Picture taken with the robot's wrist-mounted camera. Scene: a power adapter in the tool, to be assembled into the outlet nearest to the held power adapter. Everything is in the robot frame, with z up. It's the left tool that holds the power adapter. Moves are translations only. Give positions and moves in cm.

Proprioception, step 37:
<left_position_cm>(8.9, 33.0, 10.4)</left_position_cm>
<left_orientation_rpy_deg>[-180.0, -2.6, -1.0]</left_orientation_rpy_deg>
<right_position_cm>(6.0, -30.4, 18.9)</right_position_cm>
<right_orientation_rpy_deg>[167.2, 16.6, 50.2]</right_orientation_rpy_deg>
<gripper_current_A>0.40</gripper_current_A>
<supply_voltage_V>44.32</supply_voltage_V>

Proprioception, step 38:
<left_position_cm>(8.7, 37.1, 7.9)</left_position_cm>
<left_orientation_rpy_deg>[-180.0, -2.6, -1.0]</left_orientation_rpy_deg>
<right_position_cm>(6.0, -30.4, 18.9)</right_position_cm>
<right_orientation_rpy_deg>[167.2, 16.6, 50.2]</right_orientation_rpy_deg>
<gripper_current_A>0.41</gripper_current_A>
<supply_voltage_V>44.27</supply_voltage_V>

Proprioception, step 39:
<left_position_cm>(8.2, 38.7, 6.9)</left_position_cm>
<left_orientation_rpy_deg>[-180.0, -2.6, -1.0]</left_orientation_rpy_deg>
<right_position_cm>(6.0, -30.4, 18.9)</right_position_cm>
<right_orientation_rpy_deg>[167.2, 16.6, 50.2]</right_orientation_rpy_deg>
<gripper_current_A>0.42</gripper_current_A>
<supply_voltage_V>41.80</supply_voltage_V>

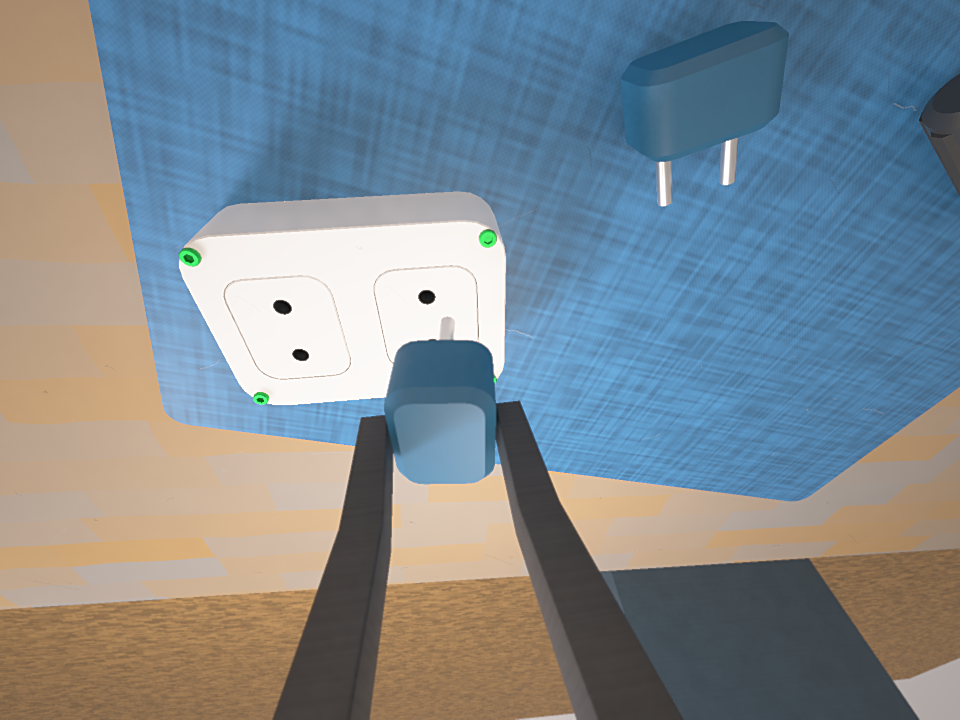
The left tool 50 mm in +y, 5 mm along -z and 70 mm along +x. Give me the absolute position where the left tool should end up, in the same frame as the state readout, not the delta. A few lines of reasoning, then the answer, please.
Now at (8.2, 38.7, 6.9)
Move by (7.0, 5.0, -0.5)
x: 8.2 + 7.0 = 15.2
y: 38.7 + 5.0 = 43.7
z: 6.9 - 0.5 = 6.4
=> (15.2, 43.7, 6.4)
